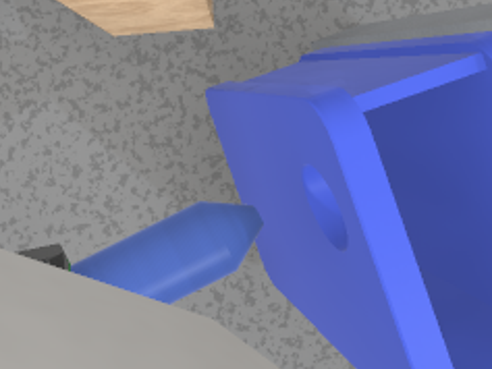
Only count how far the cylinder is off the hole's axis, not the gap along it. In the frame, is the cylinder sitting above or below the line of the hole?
Above
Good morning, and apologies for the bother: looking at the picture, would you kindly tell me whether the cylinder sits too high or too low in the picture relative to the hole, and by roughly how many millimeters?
Too high, by 2.7 mm
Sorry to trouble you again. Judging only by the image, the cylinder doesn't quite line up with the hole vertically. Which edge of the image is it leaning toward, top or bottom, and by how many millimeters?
Top, 2.7 mm
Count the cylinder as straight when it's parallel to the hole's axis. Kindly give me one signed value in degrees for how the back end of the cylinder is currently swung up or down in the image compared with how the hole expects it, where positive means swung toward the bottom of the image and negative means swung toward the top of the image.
+7°
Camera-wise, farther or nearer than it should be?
Farther
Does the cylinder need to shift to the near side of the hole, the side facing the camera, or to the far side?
near
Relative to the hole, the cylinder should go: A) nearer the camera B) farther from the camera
A
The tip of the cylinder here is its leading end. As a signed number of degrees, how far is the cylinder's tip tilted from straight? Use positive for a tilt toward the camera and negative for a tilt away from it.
+3°
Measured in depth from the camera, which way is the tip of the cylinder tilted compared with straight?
Toward the camera
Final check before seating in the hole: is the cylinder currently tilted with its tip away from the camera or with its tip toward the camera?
It is tilted with its tip 3° toward the camera.
